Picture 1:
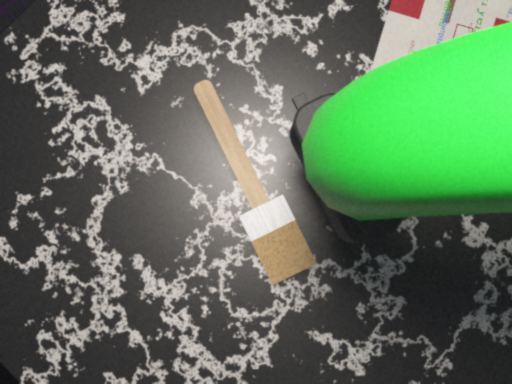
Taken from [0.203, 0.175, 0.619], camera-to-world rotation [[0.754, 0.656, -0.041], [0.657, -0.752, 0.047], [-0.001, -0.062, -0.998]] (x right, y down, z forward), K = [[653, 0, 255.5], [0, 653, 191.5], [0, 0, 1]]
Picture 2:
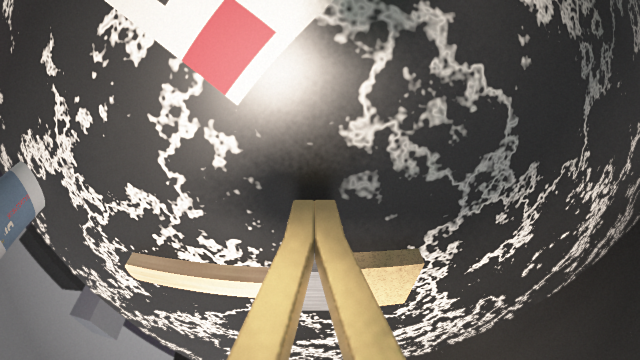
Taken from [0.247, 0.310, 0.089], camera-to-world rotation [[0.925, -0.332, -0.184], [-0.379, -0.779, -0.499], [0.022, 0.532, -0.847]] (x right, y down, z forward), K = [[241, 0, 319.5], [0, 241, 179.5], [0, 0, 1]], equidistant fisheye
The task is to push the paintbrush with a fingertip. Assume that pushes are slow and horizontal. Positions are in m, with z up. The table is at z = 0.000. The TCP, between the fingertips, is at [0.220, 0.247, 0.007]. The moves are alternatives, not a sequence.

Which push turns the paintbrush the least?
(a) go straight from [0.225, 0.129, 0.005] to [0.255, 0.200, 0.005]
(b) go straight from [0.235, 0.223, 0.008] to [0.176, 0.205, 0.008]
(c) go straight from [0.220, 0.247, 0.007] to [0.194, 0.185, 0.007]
(b)
